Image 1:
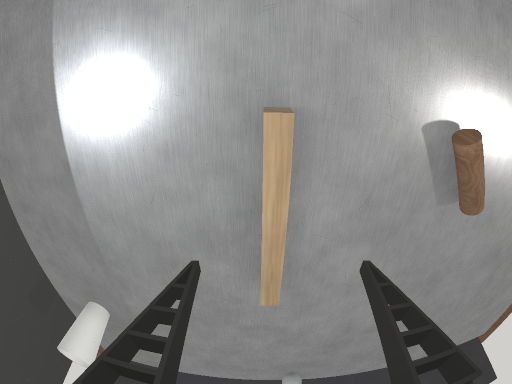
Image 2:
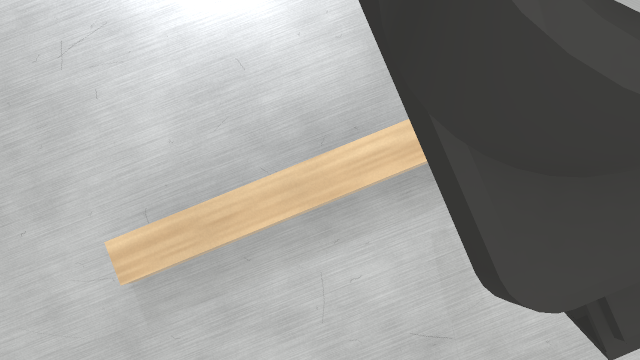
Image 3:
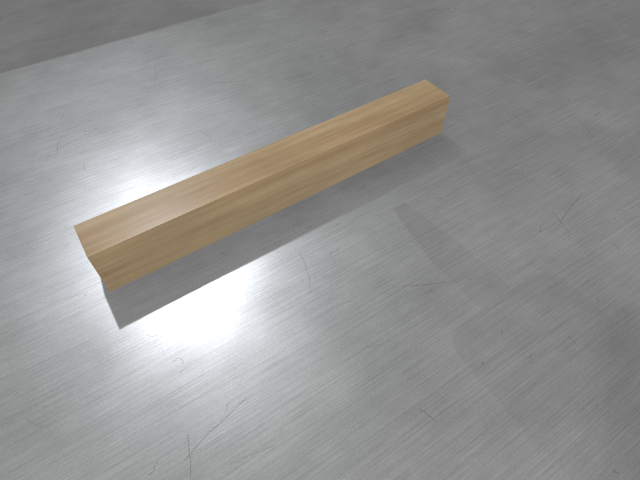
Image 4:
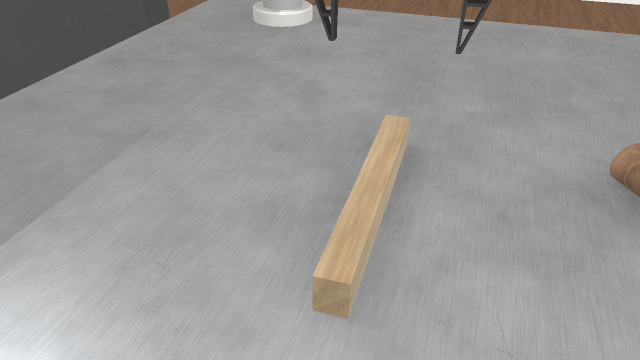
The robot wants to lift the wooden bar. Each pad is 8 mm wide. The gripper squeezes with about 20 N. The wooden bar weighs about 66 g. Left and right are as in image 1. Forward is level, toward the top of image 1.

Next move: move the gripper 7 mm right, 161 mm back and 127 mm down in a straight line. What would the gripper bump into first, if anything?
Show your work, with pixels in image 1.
Path of the gripper's tip: (282, 268) to (274, 283)
Height above the table: 106 mm to -21 mm
After 171 mm, a finger hits the table at (311, 280).
Answer: The table
